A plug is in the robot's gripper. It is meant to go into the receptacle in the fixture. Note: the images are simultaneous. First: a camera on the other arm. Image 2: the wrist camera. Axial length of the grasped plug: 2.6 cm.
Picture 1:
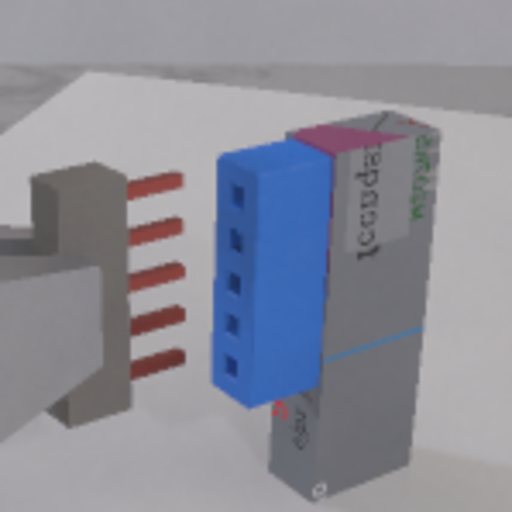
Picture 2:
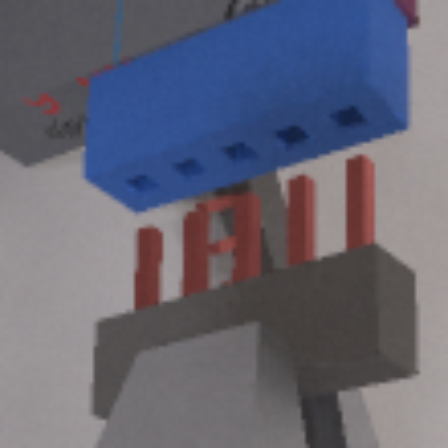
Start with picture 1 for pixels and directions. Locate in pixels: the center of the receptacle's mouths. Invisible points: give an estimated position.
(233, 284)
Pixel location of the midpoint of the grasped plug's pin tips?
(180, 269)
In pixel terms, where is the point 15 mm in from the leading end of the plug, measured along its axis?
(105, 289)
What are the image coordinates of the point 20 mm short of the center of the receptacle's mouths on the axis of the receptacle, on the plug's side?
(134, 311)
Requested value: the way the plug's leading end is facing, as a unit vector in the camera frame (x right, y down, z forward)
[0.84, -0.19, 0.50]
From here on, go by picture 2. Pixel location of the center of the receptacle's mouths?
(238, 155)
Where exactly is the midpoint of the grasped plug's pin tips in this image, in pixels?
(248, 198)
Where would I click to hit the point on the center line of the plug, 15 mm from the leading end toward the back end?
(246, 310)
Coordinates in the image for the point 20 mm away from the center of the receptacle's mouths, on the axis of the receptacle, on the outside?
(234, 296)
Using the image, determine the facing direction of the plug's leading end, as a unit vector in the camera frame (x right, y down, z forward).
[0.00, -0.96, 0.27]
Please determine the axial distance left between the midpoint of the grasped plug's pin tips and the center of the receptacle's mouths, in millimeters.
8.9 mm
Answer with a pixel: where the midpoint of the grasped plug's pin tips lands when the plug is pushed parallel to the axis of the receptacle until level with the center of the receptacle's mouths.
(249, 135)
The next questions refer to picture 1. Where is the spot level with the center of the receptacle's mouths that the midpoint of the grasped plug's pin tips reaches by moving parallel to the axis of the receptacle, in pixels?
(223, 258)
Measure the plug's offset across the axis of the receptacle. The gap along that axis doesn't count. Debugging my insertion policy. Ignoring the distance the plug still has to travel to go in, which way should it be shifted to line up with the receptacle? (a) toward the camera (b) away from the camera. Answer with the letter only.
a
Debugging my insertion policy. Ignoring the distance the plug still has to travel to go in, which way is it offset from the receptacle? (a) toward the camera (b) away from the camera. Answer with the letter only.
b
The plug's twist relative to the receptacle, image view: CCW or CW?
CCW
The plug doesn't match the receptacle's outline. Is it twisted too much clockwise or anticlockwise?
anticlockwise
